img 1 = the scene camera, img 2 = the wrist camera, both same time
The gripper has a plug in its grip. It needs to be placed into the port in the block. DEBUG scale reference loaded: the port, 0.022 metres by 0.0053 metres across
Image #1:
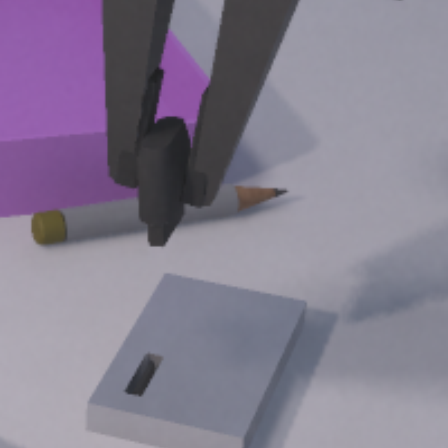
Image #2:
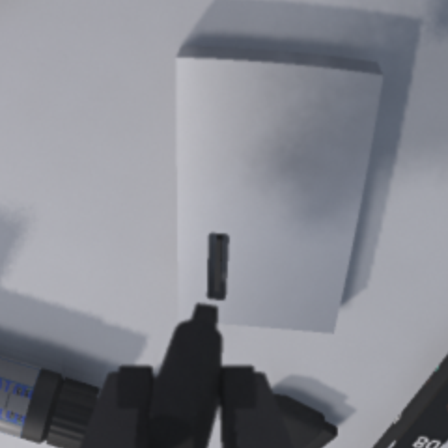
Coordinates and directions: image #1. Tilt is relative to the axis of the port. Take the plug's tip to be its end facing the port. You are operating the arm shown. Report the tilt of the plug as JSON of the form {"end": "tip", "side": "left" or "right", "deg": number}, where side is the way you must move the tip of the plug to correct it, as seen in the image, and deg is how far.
{"end": "tip", "side": "left", "deg": 6}

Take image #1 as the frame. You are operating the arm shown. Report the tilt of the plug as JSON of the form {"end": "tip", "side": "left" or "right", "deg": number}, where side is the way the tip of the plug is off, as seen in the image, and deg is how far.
{"end": "tip", "side": "right", "deg": 6}

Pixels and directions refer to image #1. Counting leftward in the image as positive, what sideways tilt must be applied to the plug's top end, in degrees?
-6°

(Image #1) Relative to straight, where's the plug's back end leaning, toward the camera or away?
It's leaning away from the camera.

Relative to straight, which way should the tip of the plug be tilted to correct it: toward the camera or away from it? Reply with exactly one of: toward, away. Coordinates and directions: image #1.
away

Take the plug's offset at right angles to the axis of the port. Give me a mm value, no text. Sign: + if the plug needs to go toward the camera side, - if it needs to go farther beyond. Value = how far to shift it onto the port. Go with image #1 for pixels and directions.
11.0

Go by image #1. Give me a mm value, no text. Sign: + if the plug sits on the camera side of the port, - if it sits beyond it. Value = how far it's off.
-11.0

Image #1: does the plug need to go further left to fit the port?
yes

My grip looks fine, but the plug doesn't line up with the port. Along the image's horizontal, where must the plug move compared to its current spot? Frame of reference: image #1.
To the left of it.
